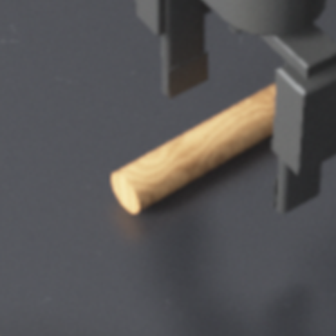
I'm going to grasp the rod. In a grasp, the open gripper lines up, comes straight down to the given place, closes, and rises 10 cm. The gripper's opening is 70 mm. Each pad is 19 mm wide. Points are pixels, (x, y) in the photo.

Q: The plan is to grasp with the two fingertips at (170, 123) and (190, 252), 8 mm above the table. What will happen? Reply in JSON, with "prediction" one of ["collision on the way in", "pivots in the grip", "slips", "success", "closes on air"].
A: {"prediction": "success"}
